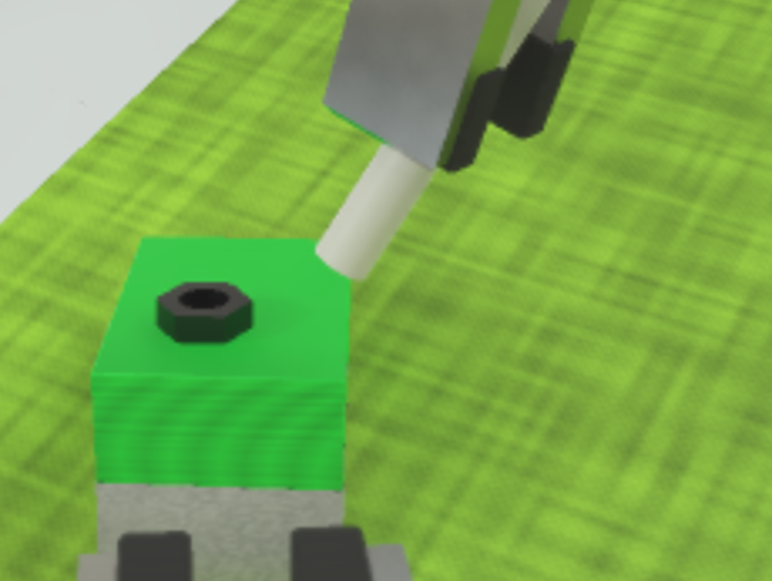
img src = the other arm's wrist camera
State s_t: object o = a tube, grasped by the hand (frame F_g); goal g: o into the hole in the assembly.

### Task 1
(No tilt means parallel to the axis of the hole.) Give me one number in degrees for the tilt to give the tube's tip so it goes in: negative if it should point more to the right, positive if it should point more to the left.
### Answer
-30.7°
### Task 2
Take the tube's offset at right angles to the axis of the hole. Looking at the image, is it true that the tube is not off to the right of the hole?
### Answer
No
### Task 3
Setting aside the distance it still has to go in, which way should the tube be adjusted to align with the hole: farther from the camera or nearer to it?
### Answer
Farther
